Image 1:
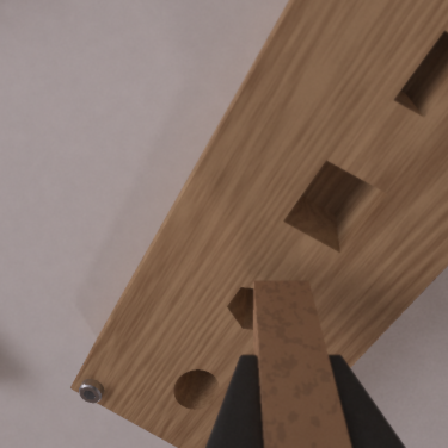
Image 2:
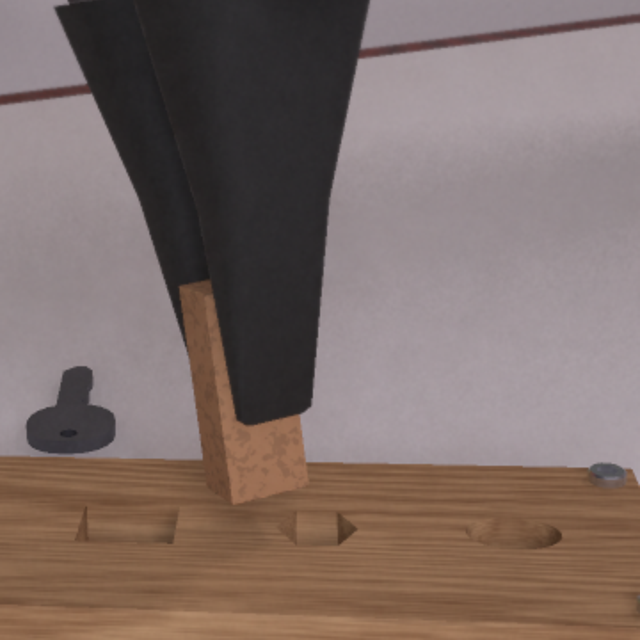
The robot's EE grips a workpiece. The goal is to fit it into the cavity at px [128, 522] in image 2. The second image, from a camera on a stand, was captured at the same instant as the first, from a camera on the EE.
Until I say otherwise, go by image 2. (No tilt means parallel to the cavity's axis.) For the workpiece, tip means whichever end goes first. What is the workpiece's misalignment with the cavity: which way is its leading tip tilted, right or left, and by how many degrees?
Right, 6 degrees
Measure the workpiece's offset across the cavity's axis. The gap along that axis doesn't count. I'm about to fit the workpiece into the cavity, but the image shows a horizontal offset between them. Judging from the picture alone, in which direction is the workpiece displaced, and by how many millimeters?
Right, 22.9 mm.
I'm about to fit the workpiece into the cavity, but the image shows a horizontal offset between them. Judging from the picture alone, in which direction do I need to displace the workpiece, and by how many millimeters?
Left, 22.9 mm.
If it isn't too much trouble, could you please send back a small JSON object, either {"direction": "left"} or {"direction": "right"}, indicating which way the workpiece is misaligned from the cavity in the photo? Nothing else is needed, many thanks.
{"direction": "right"}
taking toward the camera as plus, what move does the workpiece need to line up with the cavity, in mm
-1.4 mm
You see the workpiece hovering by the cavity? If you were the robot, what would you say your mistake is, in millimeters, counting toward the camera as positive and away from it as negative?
+1.4 mm
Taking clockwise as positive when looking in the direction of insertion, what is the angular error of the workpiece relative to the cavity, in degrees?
-28°
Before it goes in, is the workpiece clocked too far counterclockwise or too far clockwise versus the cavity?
counterclockwise
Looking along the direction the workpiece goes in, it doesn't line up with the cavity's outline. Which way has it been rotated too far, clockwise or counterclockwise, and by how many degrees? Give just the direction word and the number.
counterclockwise 28
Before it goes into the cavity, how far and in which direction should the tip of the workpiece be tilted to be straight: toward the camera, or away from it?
8° away from the camera
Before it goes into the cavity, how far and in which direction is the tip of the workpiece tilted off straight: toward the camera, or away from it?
8° toward the camera
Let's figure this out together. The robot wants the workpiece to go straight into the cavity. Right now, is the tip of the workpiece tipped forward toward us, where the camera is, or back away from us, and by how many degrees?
Forward toward us, 8 degrees.
